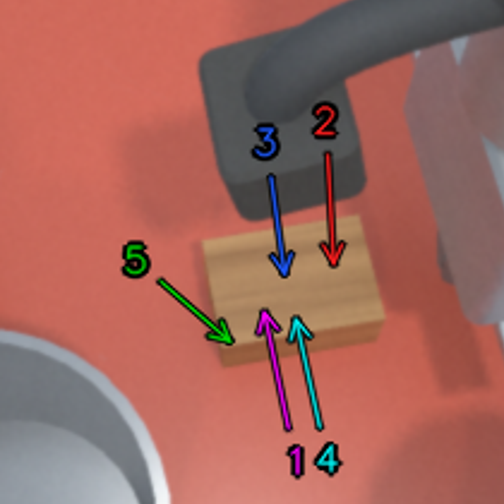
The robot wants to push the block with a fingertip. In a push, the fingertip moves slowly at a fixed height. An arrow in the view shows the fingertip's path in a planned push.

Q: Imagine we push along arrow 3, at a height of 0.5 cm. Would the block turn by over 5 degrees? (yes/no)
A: no
